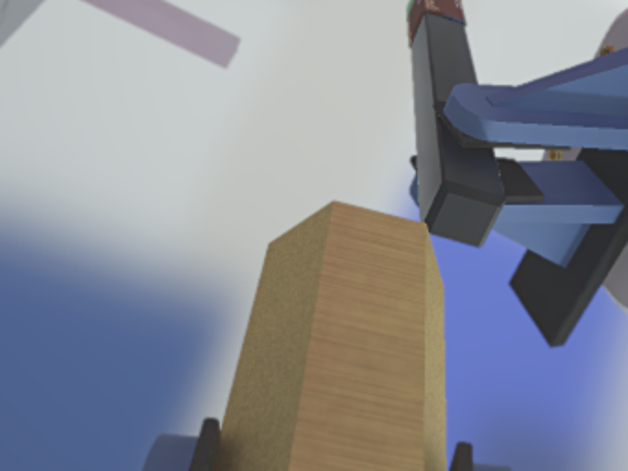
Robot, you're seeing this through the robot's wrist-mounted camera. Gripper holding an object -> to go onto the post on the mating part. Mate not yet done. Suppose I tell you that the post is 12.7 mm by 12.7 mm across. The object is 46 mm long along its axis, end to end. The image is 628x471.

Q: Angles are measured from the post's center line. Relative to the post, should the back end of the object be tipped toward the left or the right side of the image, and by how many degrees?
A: Toward the right side, 3 degrees

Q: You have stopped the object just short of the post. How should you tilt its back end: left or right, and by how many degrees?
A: Right, 3°

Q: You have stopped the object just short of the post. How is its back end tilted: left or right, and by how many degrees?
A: Left, 3°

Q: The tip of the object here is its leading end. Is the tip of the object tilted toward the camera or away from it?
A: toward

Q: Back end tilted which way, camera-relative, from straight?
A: Away from the camera.

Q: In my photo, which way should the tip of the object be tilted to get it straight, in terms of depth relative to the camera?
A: Away from the camera

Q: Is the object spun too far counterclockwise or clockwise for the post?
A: Counterclockwise

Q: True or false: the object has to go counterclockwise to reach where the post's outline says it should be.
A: False.

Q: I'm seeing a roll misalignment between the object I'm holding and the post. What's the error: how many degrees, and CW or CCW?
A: 2° CCW

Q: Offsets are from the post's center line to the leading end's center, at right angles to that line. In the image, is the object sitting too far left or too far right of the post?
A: Left

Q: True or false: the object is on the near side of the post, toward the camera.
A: True

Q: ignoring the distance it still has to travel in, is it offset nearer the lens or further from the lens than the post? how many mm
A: nearer the lens, 7.4 mm

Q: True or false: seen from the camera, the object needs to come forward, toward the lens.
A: False
